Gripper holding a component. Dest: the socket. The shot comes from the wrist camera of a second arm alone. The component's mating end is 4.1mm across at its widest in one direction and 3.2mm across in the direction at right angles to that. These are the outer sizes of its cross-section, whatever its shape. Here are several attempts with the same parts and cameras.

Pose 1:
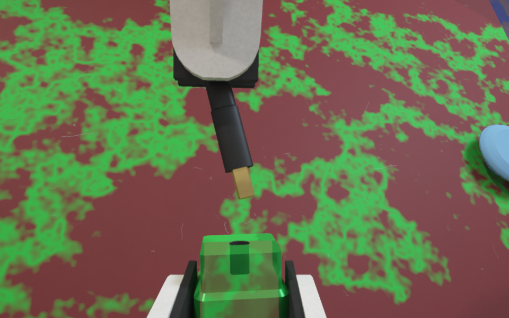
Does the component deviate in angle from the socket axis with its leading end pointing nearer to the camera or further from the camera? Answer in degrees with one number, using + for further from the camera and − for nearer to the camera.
-14
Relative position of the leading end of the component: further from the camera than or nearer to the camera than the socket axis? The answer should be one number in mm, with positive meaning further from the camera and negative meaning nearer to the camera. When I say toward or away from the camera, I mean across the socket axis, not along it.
0.0
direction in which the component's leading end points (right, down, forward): [0.25, 0.95, -0.20]

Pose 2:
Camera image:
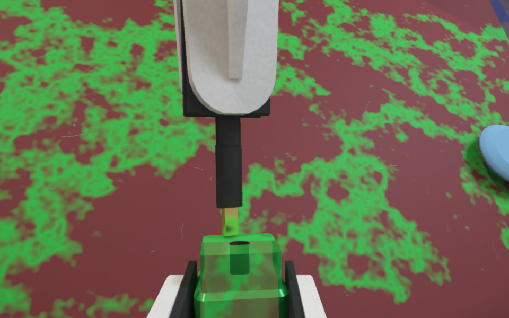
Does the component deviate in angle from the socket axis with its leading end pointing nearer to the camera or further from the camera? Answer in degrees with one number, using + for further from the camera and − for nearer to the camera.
0
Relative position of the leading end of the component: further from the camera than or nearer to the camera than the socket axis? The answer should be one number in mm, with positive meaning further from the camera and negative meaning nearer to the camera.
+6.3
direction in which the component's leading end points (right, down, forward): [0.02, 1.00, 0.03]

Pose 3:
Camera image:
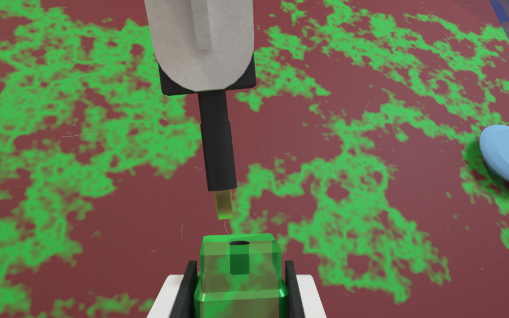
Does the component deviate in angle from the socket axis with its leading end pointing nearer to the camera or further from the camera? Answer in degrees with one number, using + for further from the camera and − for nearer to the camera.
+6
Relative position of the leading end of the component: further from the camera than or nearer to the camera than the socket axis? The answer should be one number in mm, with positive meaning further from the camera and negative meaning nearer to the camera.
+1.3
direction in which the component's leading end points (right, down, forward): [0.10, 0.98, 0.15]

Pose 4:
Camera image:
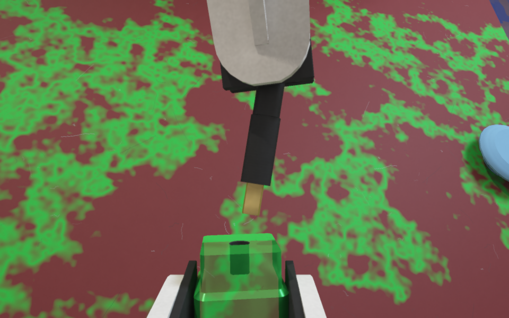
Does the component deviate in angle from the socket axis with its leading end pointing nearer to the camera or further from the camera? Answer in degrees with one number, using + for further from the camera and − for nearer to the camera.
-5
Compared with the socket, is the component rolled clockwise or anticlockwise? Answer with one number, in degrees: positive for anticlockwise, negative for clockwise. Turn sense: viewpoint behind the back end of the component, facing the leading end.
-8
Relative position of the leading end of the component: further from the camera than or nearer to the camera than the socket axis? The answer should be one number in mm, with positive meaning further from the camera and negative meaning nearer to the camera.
-3.1
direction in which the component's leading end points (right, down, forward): [-0.16, 0.99, -0.05]

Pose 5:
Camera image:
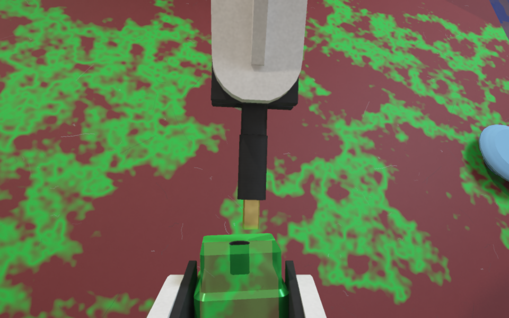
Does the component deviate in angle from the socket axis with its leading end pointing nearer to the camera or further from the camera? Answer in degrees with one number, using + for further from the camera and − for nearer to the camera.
-4
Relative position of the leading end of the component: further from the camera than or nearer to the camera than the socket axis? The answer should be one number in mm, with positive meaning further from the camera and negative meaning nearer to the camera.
+1.8
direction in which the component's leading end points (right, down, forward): [-0.03, 1.00, -0.04]

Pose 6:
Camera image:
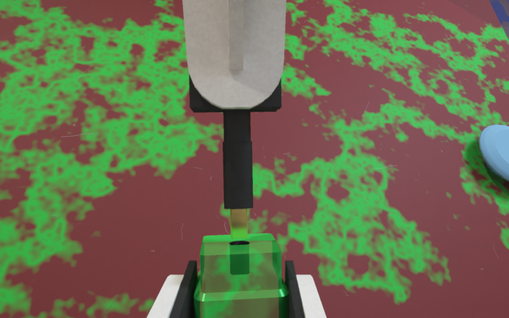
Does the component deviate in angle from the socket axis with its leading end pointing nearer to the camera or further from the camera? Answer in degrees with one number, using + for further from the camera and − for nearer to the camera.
0
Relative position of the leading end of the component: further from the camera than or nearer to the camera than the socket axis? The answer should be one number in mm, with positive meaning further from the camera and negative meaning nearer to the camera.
0.0
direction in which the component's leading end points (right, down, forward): [0.02, 1.00, 0.03]

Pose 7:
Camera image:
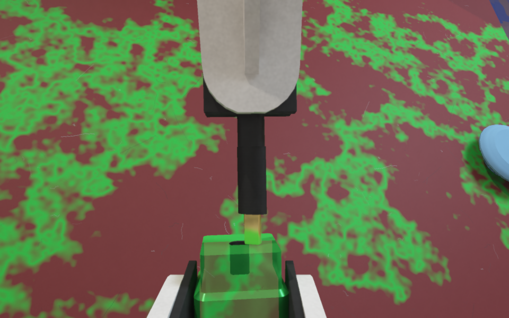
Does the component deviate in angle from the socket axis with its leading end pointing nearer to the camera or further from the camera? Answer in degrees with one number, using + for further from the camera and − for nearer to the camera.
0
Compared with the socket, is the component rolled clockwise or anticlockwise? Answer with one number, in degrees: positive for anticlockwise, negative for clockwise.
-20
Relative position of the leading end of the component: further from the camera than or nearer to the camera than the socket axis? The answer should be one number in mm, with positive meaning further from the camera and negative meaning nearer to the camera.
-0.9
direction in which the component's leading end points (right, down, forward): [0.02, 1.00, 0.03]
